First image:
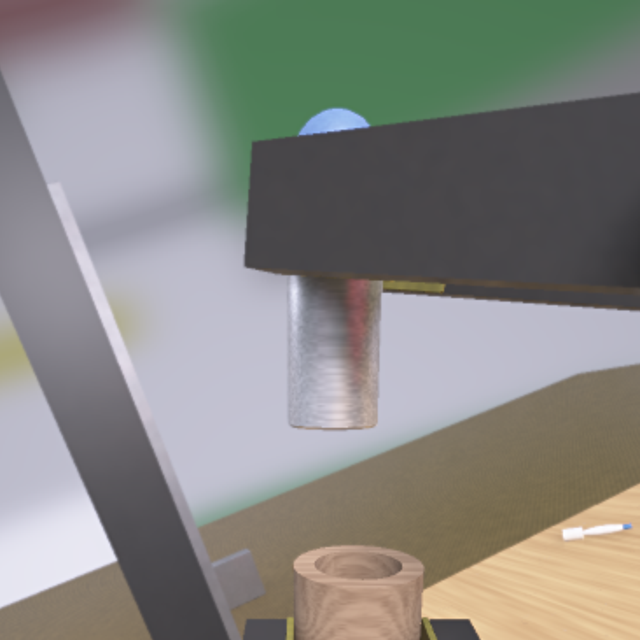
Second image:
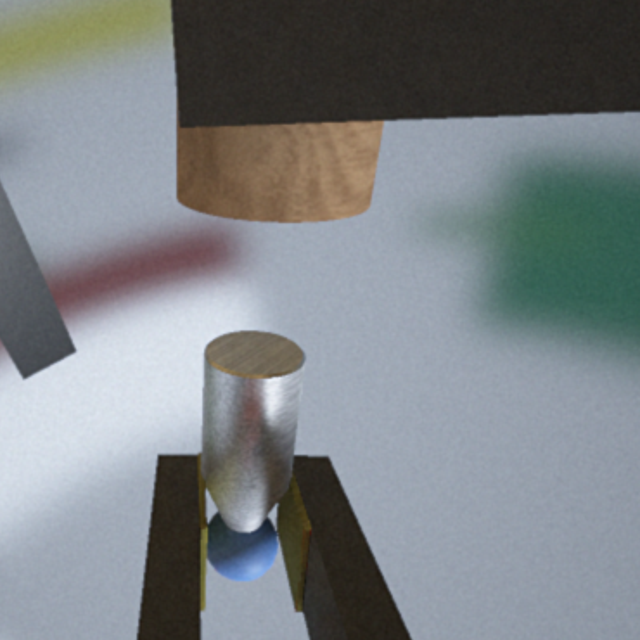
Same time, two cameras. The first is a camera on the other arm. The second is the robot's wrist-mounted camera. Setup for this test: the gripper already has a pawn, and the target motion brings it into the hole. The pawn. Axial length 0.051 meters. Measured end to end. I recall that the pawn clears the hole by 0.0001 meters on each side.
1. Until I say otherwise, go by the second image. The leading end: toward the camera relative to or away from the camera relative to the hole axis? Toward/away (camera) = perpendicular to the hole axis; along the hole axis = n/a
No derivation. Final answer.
away
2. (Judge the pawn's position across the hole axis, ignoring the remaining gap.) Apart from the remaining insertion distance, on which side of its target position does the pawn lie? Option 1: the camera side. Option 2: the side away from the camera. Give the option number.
2
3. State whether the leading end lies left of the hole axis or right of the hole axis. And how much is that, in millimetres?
left, 0.8 mm
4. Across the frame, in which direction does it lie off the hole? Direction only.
left
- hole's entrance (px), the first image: (358,564)
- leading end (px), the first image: (332,426)
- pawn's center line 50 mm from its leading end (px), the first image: (336,121)
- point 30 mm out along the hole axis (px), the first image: (362,406)
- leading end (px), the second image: (254,350)
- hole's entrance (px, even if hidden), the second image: (271,198)
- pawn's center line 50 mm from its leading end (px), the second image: (239,563)
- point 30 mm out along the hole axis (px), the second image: (256,391)
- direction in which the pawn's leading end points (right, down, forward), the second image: [0.01, -0.88, -0.48]
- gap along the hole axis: 26.1 mm
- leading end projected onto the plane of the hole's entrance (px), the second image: (266,188)
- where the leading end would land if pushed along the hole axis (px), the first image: (330,557)
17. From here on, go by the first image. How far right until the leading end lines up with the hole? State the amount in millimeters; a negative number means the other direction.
5.4
